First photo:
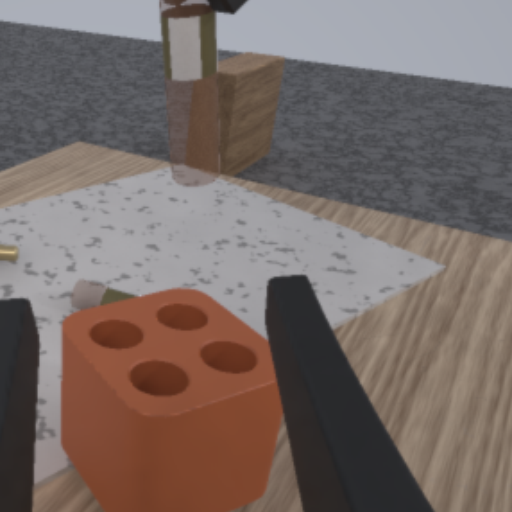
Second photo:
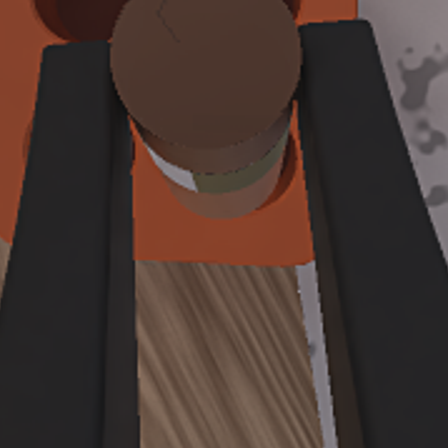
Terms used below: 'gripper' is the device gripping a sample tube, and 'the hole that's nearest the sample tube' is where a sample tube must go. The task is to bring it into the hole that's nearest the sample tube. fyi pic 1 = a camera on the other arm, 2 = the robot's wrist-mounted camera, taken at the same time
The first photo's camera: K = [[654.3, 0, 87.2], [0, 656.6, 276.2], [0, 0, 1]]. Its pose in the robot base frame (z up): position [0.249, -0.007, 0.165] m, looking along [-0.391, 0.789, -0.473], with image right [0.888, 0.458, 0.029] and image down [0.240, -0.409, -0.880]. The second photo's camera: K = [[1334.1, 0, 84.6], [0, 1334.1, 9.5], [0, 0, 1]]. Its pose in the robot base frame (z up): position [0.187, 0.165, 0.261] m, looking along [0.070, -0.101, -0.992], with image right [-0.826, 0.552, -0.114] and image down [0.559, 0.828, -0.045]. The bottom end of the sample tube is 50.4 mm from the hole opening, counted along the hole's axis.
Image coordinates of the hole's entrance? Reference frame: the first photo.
(182, 315)
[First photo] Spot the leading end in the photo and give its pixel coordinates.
(195, 176)
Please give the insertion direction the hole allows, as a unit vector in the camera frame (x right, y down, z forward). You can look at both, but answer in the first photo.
[-0.03, 0.88, 0.47]
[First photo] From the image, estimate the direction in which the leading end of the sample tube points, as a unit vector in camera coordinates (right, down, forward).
[0.14, 0.82, 0.55]
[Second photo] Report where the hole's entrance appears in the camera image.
(241, 156)
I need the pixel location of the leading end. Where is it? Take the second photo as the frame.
(221, 160)
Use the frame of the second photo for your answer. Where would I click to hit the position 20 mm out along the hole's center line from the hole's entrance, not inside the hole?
(241, 166)
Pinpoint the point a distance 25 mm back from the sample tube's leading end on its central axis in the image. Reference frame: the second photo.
(216, 129)
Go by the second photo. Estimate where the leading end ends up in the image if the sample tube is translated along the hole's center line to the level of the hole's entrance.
(225, 139)
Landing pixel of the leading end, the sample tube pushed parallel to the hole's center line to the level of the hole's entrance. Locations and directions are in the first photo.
(179, 320)
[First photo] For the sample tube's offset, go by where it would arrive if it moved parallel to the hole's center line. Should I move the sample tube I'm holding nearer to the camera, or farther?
I should move it farther.
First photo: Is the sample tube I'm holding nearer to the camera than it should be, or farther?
It's nearer than it should be.
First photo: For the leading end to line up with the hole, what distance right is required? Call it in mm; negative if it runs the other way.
0.6
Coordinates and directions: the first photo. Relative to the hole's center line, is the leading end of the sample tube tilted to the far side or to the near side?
far side
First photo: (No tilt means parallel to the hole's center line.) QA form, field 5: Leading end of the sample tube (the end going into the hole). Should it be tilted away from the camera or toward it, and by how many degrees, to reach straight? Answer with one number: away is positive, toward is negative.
-7°
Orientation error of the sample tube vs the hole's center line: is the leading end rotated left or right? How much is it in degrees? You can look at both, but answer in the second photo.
0°
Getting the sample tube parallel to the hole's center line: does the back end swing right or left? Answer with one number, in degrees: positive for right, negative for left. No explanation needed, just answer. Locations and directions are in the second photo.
0
